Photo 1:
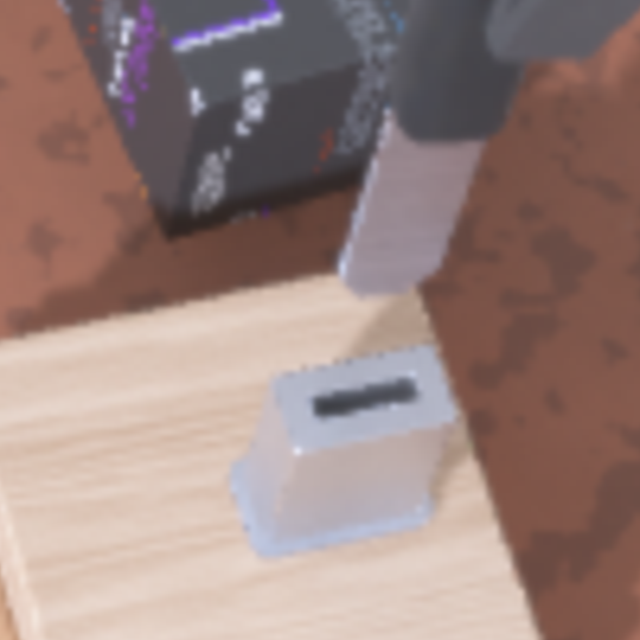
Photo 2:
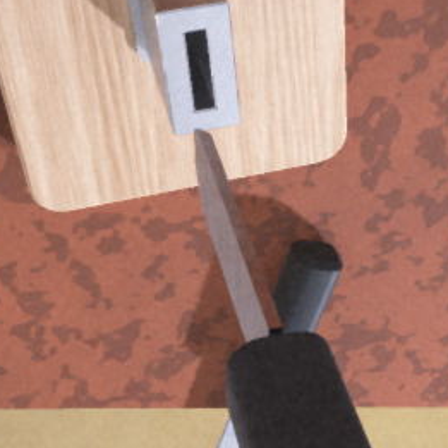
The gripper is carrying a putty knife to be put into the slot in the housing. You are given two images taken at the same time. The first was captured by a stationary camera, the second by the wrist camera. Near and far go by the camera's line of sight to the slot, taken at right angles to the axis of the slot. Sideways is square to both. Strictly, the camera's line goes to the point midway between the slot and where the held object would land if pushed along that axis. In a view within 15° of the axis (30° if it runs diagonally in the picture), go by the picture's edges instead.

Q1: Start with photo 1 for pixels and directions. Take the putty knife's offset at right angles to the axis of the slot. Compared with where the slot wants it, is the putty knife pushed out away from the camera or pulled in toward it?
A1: Pushed out
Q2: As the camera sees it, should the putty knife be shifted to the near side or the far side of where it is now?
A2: the near side
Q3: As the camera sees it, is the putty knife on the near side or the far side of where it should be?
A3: the far side
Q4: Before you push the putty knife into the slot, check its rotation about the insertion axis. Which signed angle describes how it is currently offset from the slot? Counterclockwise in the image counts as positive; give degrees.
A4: -5°
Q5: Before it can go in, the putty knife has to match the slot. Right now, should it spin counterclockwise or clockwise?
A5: counterclockwise
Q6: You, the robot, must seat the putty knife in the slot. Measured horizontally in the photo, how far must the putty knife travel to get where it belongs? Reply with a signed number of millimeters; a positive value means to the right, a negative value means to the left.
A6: +3.0 mm
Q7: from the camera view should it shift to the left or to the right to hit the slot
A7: to the right
